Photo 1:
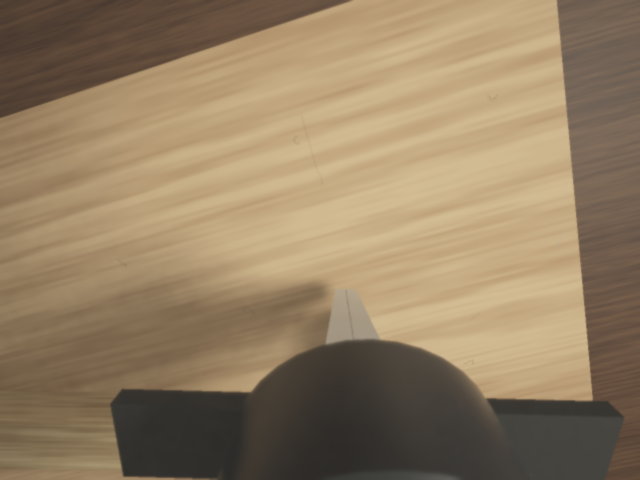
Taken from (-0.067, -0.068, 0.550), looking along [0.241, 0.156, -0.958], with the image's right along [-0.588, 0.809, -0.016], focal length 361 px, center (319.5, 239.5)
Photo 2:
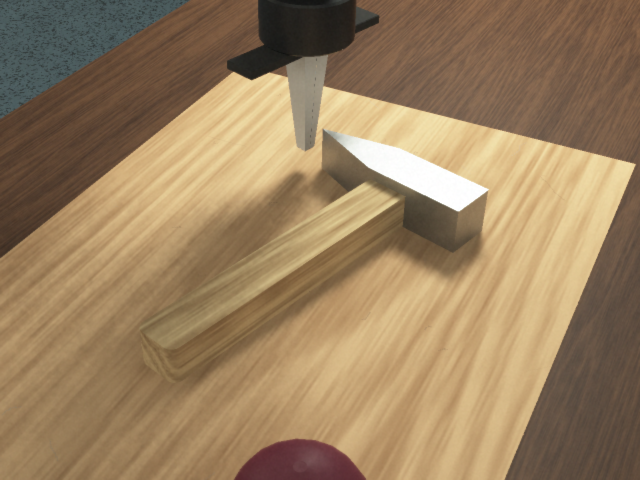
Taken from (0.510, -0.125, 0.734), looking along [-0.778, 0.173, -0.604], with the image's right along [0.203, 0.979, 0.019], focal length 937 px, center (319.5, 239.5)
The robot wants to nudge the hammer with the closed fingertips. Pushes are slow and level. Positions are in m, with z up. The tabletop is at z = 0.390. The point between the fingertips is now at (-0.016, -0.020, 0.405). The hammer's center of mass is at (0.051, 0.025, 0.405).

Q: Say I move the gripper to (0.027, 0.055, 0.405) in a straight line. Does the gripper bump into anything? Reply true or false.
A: true
